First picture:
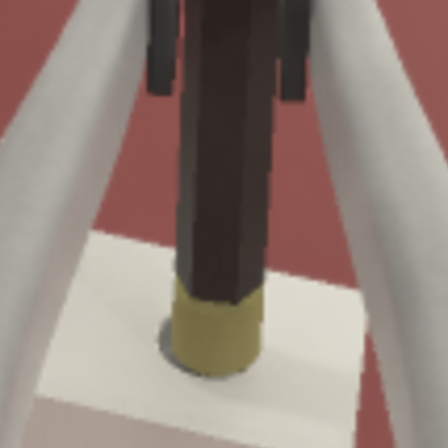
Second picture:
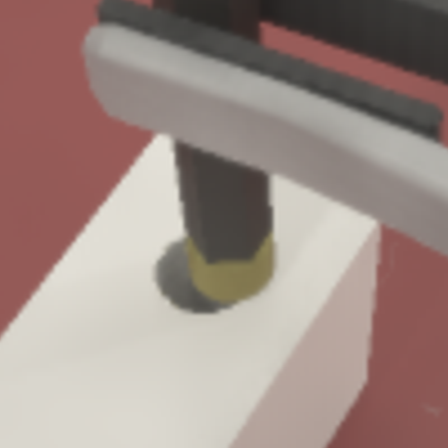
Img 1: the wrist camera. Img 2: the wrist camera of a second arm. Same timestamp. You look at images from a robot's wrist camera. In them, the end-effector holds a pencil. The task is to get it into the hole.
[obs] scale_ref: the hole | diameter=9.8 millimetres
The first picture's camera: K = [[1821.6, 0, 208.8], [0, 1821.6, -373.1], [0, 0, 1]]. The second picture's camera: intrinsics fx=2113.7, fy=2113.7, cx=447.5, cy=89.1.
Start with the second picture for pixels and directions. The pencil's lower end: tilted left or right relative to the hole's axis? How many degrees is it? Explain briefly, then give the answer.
Lower end at (232, 268)
30 mm back along its center line: (218, 120)
If it were straight, that would be at (232, 92)
The difference has a component of 14.9 px left
At about 10.92 px/mm, that's 14.9 / 10.92 = 1.4 mm
Its rear end leans asin(1.4 / 30) = 3° that way, so its lower end points right
Final answer: 3 degrees right
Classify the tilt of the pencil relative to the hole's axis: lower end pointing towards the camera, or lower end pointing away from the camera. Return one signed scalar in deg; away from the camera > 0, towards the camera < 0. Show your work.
If it were straight, the pencil would be seen about 33° from end-on
It's seen about 27° from end-on
Its rear end leans 33 - 27 = 6° towards the camera, so its lower end points away from the camera
Final answer: 6
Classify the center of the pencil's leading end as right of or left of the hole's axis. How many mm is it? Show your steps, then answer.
Lower end at (232, 268), hole at (204, 271)
Gap along the axis ≈ 1.3 mm
Pushed straight in, it lands at (232, 274)
Its miss has a component of 28.4 px right
Scale that way ≈ 9.65 px/mm
Offset = 28.4 / 9.65 = 2.9 mm
Final answer: 2.9 mm right
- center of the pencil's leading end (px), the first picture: (215, 352)
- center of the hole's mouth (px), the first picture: (206, 342)
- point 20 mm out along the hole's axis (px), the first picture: (237, 171)
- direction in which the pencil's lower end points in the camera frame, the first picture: [-0.04, 0.95, 0.29]
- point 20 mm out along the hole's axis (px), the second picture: (202, 159)
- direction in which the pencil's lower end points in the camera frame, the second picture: [-0.04, 0.52, 0.85]
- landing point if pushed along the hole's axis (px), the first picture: (214, 363)
